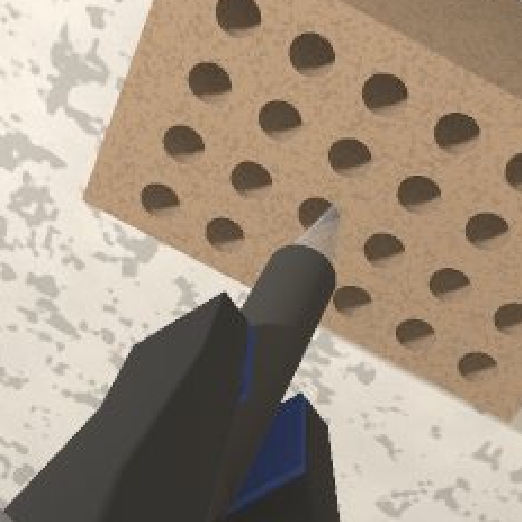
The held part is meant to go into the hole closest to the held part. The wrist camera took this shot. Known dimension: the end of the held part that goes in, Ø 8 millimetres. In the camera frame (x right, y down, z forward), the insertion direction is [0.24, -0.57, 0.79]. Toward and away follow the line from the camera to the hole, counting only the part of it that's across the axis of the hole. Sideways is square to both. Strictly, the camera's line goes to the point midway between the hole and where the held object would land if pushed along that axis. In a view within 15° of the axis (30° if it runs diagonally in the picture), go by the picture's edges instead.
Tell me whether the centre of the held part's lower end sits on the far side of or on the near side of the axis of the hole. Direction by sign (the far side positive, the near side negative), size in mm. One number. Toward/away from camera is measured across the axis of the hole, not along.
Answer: 1.5
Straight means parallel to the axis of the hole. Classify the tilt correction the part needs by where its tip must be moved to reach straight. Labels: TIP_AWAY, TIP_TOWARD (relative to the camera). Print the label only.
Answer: TIP_AWAY
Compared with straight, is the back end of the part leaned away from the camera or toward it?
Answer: Away from the camera
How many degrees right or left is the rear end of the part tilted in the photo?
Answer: 2° left.
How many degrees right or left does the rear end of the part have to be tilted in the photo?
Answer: 2° right.
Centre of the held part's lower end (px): (337,208)
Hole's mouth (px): (385,94)
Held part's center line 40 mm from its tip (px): (255,363)
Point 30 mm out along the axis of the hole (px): (351,168)
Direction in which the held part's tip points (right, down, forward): [0.28, -0.58, 0.77]
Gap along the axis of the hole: 40.8 mm
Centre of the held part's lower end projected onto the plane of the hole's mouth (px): (384,102)
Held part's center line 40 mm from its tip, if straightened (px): (268,360)
